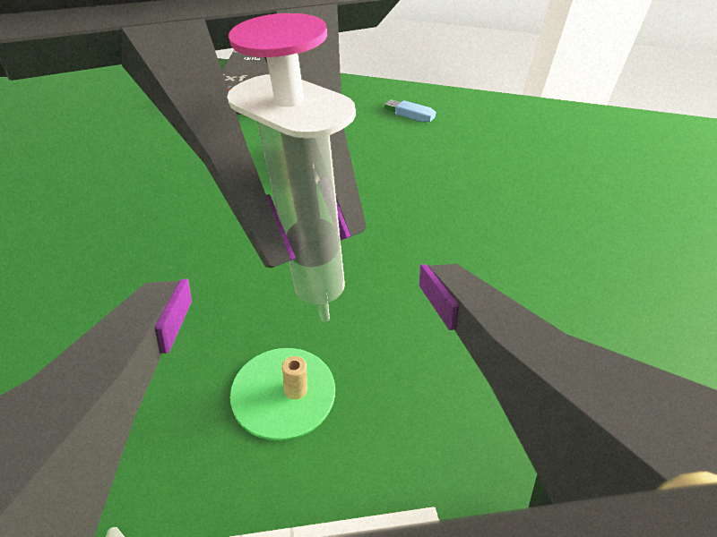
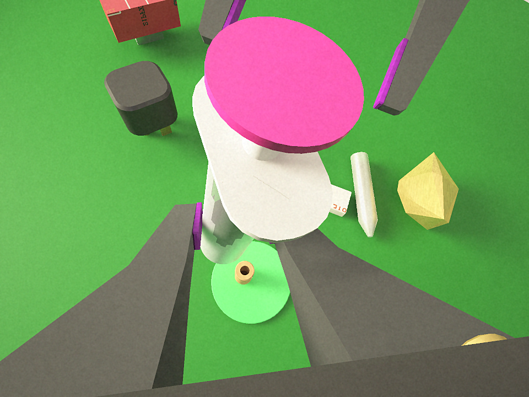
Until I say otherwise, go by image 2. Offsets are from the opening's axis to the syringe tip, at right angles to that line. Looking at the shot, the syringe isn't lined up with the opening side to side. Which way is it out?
Left
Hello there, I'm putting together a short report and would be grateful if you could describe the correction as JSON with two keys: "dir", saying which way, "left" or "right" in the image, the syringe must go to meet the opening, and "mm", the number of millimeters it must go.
{"dir": "right", "mm": 12}
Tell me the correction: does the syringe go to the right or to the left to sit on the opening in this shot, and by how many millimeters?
To the right, 12 millimeters
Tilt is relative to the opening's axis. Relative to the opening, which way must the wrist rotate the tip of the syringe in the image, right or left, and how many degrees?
Right, 7 degrees
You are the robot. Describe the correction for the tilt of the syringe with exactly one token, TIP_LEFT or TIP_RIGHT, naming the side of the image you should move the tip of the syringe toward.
TIP_RIGHT
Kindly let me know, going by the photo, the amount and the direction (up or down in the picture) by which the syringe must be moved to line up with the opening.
Down, 3 mm
